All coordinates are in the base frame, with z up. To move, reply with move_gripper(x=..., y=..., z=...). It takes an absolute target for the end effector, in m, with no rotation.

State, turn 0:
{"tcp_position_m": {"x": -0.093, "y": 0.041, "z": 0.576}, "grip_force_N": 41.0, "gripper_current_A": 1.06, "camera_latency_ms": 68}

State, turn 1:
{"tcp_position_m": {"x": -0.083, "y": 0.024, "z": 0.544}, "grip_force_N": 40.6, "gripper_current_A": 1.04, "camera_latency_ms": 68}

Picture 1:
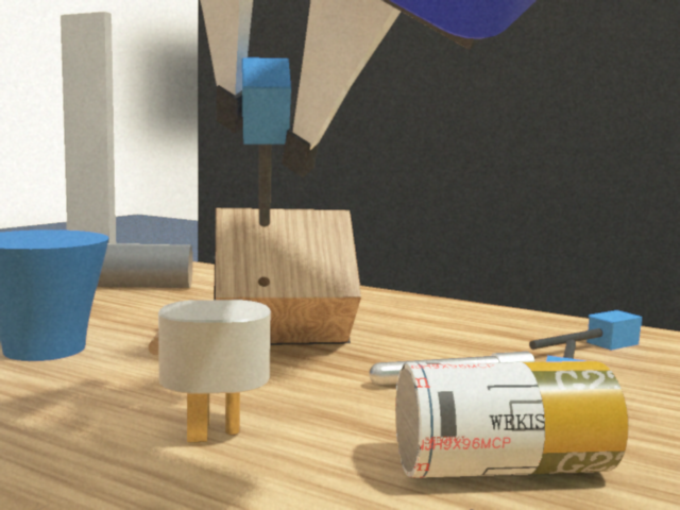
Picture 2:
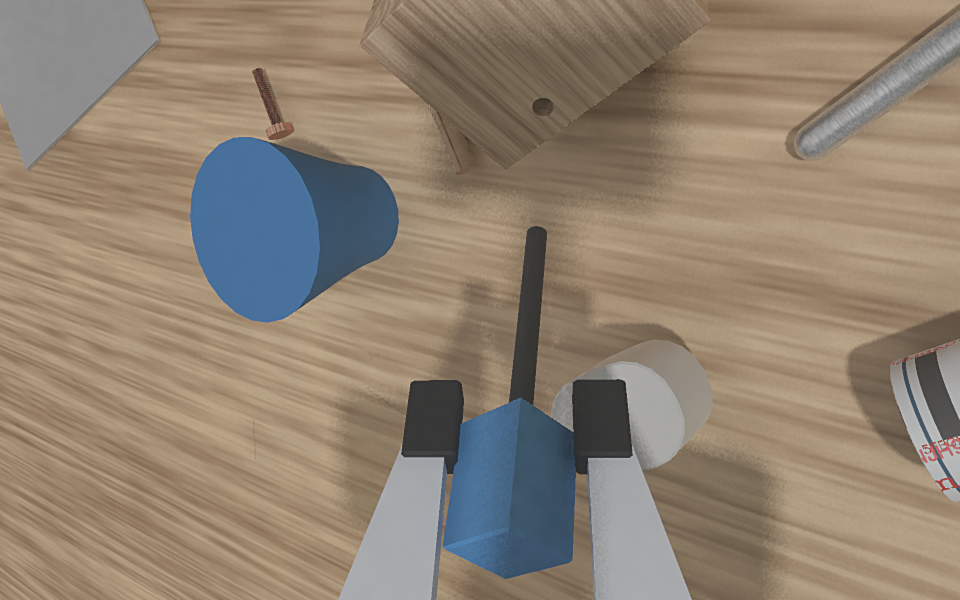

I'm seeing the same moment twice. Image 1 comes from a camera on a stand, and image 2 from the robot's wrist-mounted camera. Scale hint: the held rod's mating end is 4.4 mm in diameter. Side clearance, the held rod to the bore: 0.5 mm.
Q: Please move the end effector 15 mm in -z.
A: move_gripper(x=-0.083, y=0.024, z=0.529)
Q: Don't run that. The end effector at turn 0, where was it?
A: {"x": -0.093, "y": 0.041, "z": 0.576}
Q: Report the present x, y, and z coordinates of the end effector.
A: {"x": -0.083, "y": 0.024, "z": 0.544}
